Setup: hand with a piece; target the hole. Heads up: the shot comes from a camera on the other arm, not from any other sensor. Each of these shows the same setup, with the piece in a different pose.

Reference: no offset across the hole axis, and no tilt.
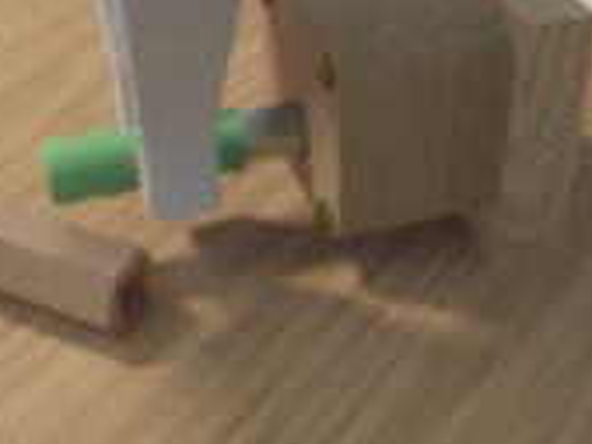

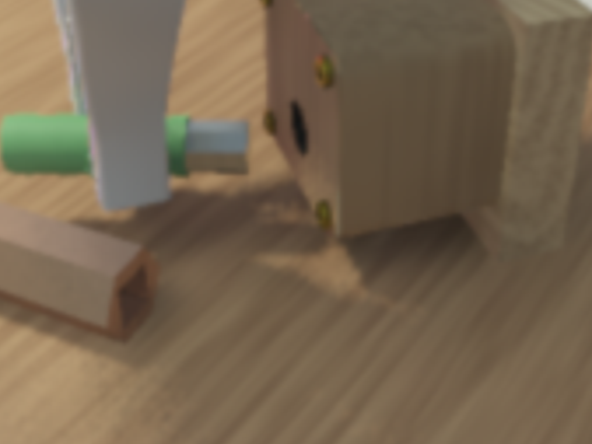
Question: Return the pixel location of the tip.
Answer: (249, 147)
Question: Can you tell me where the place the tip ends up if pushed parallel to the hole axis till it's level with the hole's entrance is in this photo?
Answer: (296, 139)

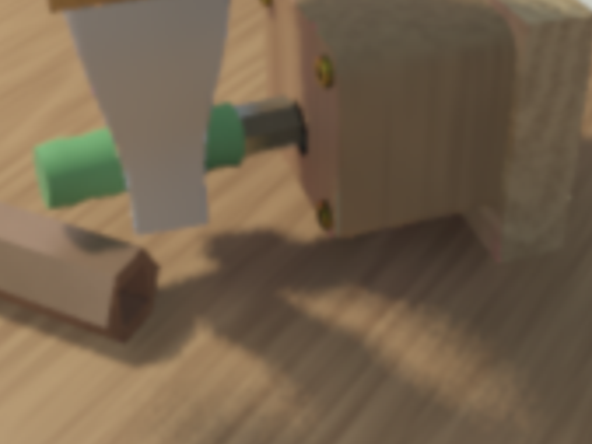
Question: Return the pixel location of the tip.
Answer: (290, 121)
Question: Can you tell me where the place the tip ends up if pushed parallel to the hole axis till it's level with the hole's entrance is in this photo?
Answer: (298, 119)

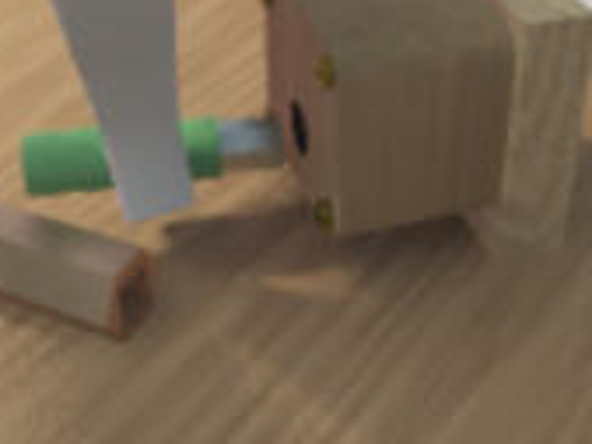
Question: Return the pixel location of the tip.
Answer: (281, 142)
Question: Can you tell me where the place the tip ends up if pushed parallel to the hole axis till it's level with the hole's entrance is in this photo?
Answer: (302, 138)

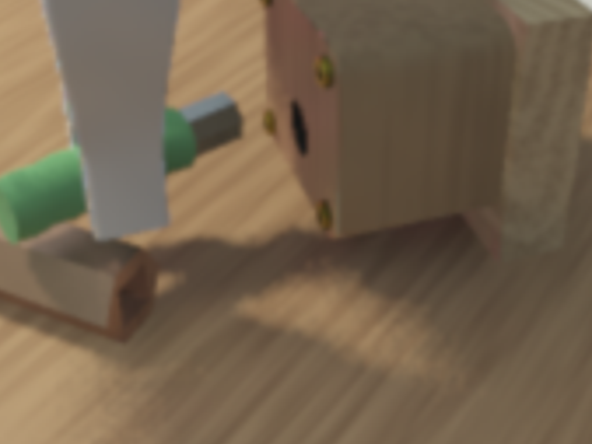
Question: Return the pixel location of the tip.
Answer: (229, 116)
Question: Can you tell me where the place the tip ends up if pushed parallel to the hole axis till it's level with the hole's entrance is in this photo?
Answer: (291, 105)

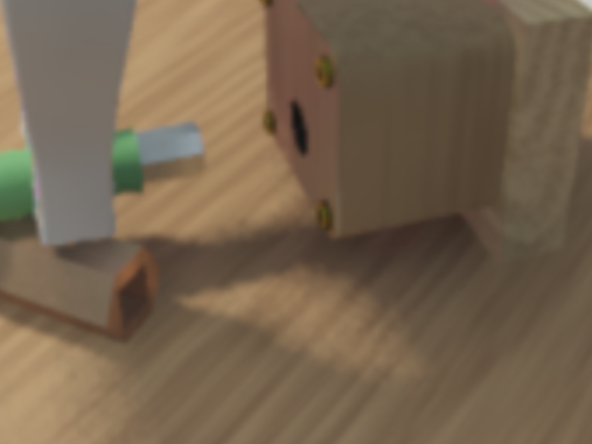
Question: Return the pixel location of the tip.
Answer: (199, 148)
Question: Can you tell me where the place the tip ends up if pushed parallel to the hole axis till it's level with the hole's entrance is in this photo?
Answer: (299, 129)
